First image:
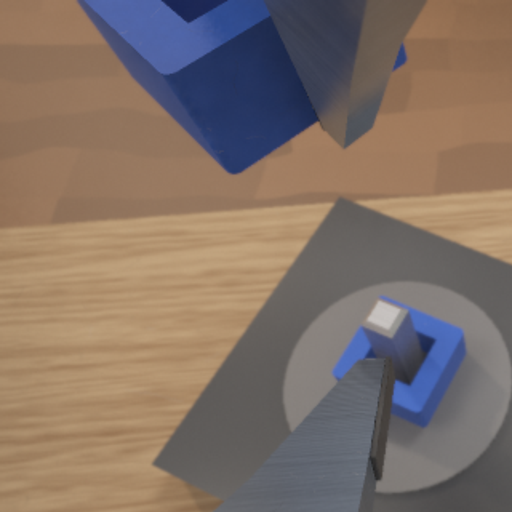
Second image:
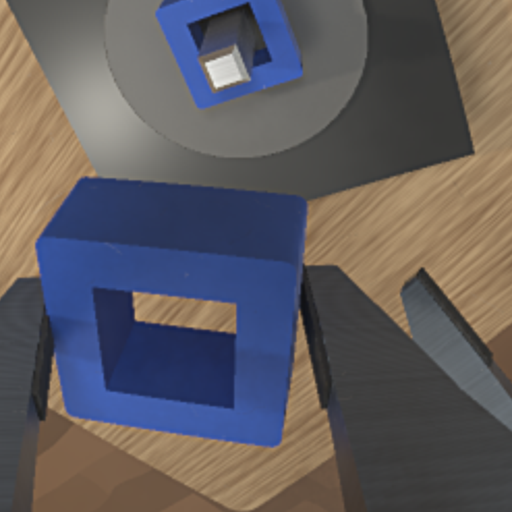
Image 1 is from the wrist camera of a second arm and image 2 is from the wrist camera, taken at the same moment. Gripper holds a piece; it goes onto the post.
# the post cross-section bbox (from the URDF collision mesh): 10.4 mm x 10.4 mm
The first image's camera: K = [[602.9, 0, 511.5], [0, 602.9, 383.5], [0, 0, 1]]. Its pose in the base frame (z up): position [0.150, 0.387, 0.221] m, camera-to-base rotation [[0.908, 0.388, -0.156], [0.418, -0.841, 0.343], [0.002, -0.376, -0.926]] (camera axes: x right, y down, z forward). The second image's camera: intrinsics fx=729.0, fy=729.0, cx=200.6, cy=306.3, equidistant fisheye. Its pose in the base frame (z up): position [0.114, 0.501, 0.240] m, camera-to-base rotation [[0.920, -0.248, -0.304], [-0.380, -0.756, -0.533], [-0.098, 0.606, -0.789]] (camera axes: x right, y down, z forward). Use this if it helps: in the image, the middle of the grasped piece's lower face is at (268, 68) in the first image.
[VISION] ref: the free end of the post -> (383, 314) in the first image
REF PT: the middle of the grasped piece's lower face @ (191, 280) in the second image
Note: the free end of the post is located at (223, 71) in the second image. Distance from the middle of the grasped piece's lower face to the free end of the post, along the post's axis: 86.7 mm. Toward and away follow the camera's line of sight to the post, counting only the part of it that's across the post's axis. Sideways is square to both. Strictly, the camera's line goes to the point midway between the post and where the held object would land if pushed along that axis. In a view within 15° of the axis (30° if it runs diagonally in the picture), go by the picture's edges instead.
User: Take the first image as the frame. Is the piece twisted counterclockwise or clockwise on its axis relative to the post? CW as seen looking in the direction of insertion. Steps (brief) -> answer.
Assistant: Across its leading end, its midline runs from (178, 124) to (350, 17)
Matched to the post, that would run from (205, 139) to (323, 5)
So it's rolled about 22° clockwise
Final answer: Clockwise
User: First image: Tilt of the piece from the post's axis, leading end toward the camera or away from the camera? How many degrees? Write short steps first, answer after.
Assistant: Leading end at (268, 68)
10 mm back along its center line: (237, 5)
If it were straight, that would be at (242, 8)
The difference has a component of 4.4 px away from the camera
At about 4.74 px/mm, that's 4.4 / 4.74 = 0.9 mm
Its tail end leans asin(0.9 / 10) = 5° that way, so its leading end points toward the camera
Final answer: Toward, 5°
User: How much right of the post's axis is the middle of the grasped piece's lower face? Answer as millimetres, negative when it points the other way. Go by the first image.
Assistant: -2.4
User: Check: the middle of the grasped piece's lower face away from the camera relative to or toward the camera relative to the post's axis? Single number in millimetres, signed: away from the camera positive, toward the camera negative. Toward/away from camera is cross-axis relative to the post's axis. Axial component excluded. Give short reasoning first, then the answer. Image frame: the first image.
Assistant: The first image: leading end at (268, 68), post at (383, 314)
The second image: leading end at (191, 280), post at (223, 71)
Let g be the gap along the axis, d the offset away from the first image's camera, and s the offset to the right in the first image
s ≈ -2.4 mm
In the first image it looks 42.4 mm out along the axis: 0.51 g + 0.86 d + 0.01 s = 42.4
In the second image it looks 1.9 mm across the axis (right is positive): -0.99 d + 0.13 s = 1.9
Solving: g = 87.0 mm, d = -2.2 mm
Final answer: -2.2
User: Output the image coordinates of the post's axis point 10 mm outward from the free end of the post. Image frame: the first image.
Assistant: (376, 297)
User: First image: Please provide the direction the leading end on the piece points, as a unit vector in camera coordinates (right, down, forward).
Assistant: [0.08, 0.43, 0.90]
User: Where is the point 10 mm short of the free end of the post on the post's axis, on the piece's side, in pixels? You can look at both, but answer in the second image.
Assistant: (220, 84)
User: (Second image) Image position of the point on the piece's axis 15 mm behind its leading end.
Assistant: (167, 345)
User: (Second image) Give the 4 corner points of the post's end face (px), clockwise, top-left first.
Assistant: (204, 63), (231, 53), (242, 79), (215, 88)
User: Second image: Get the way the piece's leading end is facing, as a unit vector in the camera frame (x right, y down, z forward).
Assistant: [0.20, -0.61, 0.76]
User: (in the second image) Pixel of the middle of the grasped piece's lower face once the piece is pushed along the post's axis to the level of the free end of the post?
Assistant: (228, 82)
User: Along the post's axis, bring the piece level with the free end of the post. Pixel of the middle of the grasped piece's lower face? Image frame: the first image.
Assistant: (378, 324)
